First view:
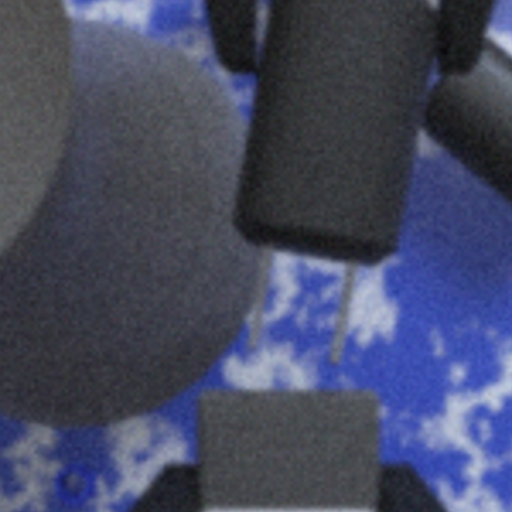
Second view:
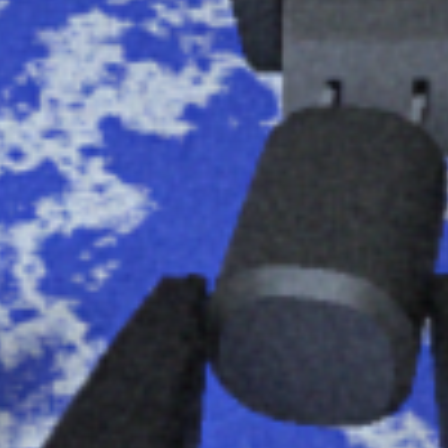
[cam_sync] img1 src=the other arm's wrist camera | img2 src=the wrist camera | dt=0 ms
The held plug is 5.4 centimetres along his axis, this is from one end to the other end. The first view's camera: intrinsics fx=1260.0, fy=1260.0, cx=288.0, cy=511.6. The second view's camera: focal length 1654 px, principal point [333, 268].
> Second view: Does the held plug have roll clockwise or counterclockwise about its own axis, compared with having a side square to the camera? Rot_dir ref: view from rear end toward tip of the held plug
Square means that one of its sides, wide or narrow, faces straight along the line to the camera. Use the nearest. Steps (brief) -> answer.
Across its tip, its midline runs from [324, 105] to [424, 114]
Square to the camera, that would run from [325, 96] to [423, 122]
So it's rolled about 12° counterclockwise
Final answer: counterclockwise
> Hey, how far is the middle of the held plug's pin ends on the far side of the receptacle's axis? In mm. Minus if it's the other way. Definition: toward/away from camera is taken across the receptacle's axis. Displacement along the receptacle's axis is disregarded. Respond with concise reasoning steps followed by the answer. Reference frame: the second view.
The second view: tip at [374, 109], receptacle at [377, 101]
The first view: tip at [293, 356], receptacle at [288, 393]
Let g be the gap along the axis, d the offset away from the second view's camera, and s the offset to the right in the second view
s ≈ -0.5 mm
In the second view it looks 1.1 mm out along the axis: 0.51 g + 0.86 d = 1.1
In the first view it looks 5.6 mm out along the axis: 1.0 g + 0.09 d - 0.01 s = 5.6
Solving: g = 5.8 mm, d = -2.2 mm
Final answer: -2.2
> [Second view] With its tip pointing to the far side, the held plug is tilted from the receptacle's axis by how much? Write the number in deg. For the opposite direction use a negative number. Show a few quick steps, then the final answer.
If it were straight, the held plug would be seen about 31° from end-on
It's seen about 34° from end-on
Its rear end leans 34 - 31 = 3° to the far side, so its tip points to the near side
Final answer: -3
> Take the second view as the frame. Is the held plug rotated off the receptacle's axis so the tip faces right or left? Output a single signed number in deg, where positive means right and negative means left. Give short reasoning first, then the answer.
Tip at [374, 109]
50 mm back along its center line: [312, 341]
If it were straight, that would be at [388, 329]
The difference has a component of 77.1 px left
At about 8.52 px/mm, that's 77.1 / 8.52 = 9.0 mm
Its rear end leans asin(9.0 / 50) = 10° that way, so its tip points right
Final answer: +10
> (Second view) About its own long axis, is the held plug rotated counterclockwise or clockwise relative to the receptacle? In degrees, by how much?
0°
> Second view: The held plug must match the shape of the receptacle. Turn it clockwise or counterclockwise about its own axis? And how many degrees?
0°
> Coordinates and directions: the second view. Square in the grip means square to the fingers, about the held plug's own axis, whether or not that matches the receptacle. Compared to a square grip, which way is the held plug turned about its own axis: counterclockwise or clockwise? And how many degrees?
0°
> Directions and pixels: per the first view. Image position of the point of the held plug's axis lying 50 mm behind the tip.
[353, 20]
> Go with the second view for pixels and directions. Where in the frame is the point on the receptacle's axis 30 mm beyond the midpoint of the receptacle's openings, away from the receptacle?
[385, 219]
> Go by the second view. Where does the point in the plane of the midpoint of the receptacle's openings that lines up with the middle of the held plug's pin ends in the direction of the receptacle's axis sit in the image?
[373, 88]
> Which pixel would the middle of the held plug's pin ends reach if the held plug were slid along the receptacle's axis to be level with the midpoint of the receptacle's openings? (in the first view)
[292, 394]
